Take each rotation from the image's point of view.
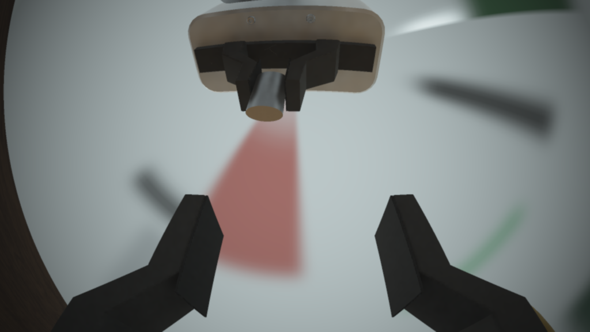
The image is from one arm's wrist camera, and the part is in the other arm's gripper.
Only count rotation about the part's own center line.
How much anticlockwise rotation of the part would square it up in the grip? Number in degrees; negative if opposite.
7

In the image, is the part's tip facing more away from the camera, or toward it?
toward
